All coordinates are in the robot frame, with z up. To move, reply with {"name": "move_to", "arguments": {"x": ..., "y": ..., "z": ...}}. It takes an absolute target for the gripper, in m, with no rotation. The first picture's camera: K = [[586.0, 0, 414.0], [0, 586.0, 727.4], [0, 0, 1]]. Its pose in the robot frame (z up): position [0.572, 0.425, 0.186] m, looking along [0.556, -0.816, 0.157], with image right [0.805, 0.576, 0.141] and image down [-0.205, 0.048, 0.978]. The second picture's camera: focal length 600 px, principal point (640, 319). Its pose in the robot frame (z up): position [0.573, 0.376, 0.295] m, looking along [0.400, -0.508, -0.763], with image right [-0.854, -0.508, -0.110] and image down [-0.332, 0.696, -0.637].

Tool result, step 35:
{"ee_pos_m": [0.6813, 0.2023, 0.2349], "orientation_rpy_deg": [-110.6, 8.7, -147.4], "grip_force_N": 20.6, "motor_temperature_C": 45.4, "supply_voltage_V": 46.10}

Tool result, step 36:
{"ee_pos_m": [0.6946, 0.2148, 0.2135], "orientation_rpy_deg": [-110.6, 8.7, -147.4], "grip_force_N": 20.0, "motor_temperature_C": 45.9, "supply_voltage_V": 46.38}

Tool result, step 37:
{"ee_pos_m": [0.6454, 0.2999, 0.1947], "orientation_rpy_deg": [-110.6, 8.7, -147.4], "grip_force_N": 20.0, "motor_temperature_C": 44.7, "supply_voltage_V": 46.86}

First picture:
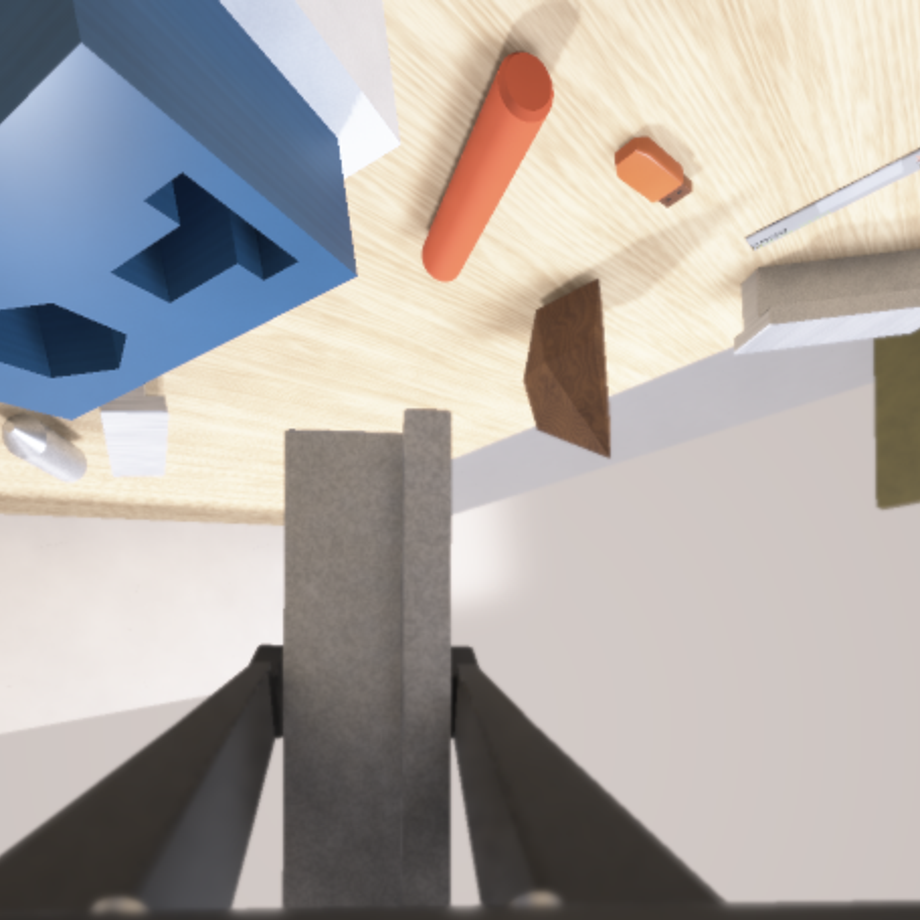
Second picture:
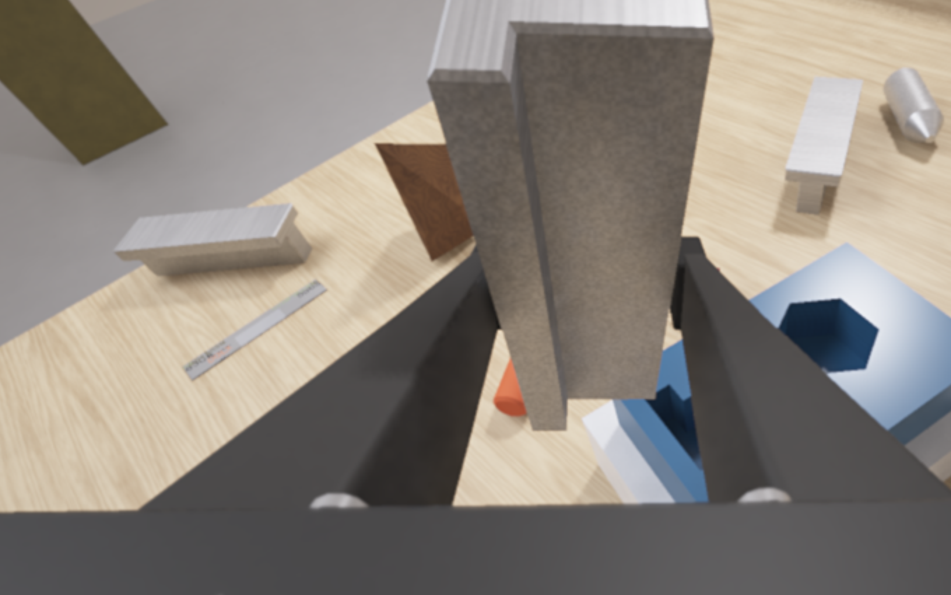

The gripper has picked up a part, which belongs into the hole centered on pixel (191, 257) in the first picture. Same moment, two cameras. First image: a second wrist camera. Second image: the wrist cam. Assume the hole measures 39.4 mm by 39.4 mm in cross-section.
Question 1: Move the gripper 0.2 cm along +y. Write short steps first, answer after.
Now at [0.6454, 0.2999, 0.1947]
Move by [0.0000, 0.0020, 0.0000]
x: 0.6454 + 0.0000 = 0.6454
y: 0.2999 + 0.0020 = 0.3019
z: 0.1947 + 0.0000 = 0.1947
Answer: {"name": "move_to", "arguments": {"x": 0.6454, "y": 0.3019, "z": 0.1947}}

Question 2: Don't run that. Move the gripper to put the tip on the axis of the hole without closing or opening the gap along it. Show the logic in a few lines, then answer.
Now at [0.6454, 0.2999, 0.1947]
Move by [-0.0210, -0.0367, 0.0000]
x: 0.6454 - 0.0210 = 0.6244
y: 0.2999 - 0.0367 = 0.2632
z: 0.1947 + 0.0000 = 0.1947
Answer: {"name": "move_to", "arguments": {"x": 0.6244, "y": 0.2632, "z": 0.1947}}
